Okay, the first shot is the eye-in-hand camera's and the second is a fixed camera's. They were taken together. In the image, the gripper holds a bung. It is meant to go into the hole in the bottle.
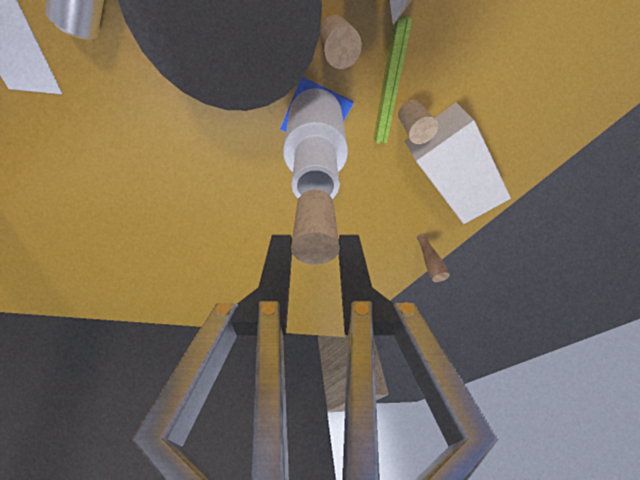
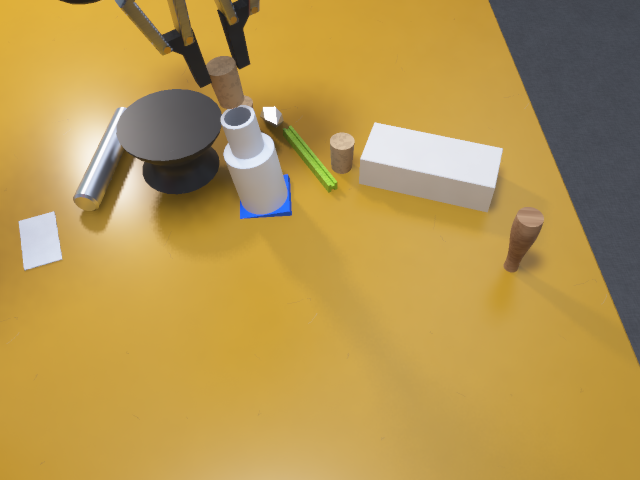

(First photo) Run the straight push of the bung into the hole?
Yes. It's lined up and straight, so slide it straight in.
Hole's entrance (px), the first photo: [315, 186]
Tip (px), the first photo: [315, 204]
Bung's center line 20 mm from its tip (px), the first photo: [315, 232]
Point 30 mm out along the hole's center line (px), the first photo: [315, 224]
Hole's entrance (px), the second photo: [237, 116]
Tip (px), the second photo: [231, 100]
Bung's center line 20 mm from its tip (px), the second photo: [224, 77]
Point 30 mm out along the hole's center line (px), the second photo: [226, 83]
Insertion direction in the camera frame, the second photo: [0.15, 0.59, 0.79]
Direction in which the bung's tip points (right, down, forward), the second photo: [0.15, 0.59, 0.80]
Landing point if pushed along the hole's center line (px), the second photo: [237, 116]
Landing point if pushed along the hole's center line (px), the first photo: [315, 186]
